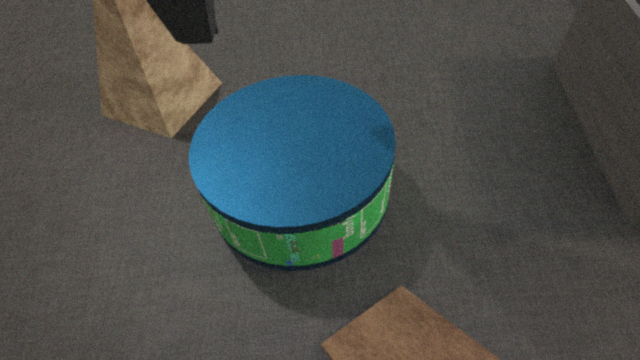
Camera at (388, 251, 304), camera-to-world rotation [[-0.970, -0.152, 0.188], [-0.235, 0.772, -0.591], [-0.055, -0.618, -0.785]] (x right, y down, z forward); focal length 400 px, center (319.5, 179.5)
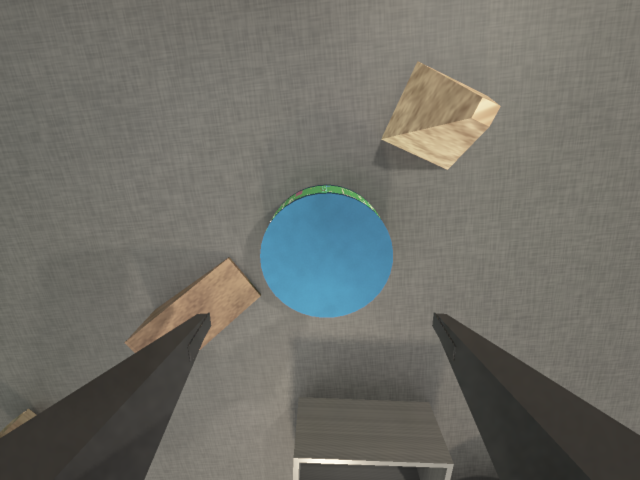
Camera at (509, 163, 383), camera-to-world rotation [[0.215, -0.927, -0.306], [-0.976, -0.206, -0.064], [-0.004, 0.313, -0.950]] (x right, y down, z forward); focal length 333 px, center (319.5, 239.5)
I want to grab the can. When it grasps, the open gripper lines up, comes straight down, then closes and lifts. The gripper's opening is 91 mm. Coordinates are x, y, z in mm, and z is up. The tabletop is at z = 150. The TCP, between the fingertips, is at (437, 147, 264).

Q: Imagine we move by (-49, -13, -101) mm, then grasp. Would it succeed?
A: No

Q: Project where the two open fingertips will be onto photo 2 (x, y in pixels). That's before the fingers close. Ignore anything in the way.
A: (262, 306) and (385, 306)

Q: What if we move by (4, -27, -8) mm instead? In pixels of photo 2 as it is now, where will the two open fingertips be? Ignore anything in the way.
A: (279, 314) and (489, 314)

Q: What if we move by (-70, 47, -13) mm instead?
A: (109, 406) and (290, 406)
